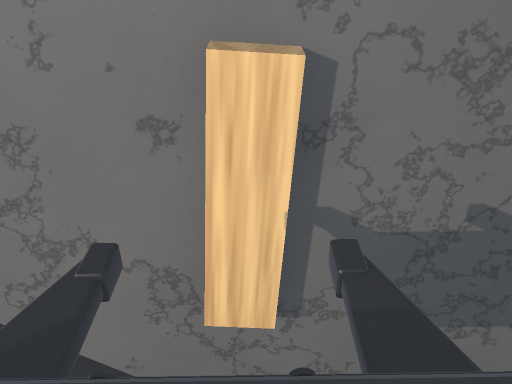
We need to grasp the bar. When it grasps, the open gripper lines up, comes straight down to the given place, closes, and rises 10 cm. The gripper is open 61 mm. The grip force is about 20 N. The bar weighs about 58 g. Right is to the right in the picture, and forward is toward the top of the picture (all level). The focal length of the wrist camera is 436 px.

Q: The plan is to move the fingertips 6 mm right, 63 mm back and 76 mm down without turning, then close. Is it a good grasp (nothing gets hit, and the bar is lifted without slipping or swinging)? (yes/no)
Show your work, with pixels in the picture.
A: Open fingertips: (190, 263) and (308, 261)
Their height above the table: 9 mm
Way in: clear.
The fingers overlap it by 8 mm from their tips.
Width at the pads: 37 mm
Once gripped, the pads press on it head-on.
Weight: about 58 g
Center of mass: (246, 204), 34 mm horizontally from the middle of where it's gripped
The pads can hold that.
Answer: yes
